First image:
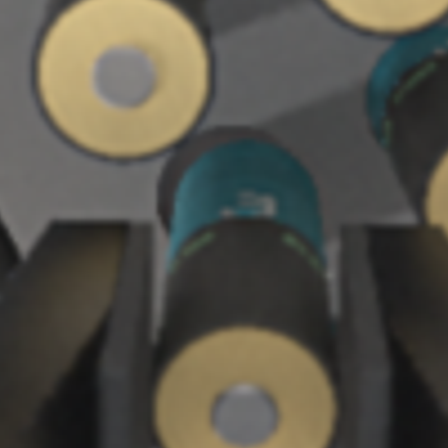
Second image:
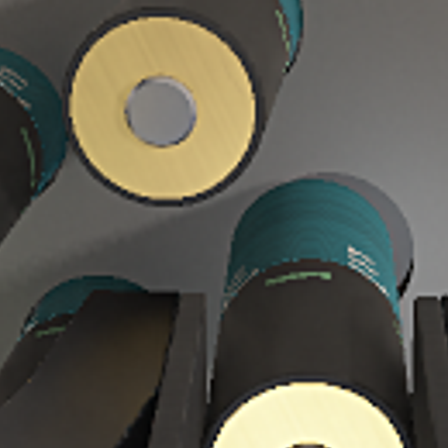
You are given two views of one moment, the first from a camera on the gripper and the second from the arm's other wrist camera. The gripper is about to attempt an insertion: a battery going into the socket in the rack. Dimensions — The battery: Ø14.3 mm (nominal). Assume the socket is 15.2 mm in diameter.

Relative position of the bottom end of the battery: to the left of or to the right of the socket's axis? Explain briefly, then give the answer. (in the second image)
Tip at x=311, y=256, socket at x=329, y=254
Gap along the axis ≈ 2.1 mm
Pushed straight in, it lands at x=312, y=249
Its miss has a component of 17.4 px left
Scale that way ≈ 11.21 px/mm
Offset = 17.4 / 11.21 = 1.6 mm
Answer: left
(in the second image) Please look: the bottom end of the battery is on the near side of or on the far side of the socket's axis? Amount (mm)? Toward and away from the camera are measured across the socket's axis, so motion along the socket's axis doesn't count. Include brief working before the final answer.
The second image: tip at x=311, y=256, socket at x=329, y=254
The first image: tip at x=247, y=208, socket at x=231, y=197
Let g be the gap along the axis, d the offset away from the second image's camera, and s the offset to the right in the second image
s ≈ -1.6 mm
In the second image it looks 0.4 mm out along the axis: 0.29 g + 0.96 d + 0.01 s = 0.4
In the first image it looks 1.3 mm out along the axis: 0.29 g - 0.9 d - 0.31 s = 1.3
Solving: g = 2.1 mm, d = -0.2 mm
Answer: near side, 0.2 mm
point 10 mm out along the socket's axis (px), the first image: x=236, y=228
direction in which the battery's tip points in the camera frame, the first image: [-0.03, -0.33, 0.94]
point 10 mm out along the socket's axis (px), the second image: x=323, y=288
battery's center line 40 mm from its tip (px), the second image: x=309, y=420
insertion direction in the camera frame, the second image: [0.03, -0.33, 0.95]
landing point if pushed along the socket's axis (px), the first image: x=246, y=202
